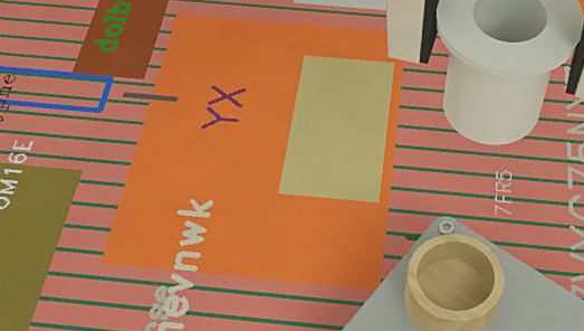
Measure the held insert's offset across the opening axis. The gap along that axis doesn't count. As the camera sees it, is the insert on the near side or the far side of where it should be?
the far side
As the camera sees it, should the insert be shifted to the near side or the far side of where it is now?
the near side
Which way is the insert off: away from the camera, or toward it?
away
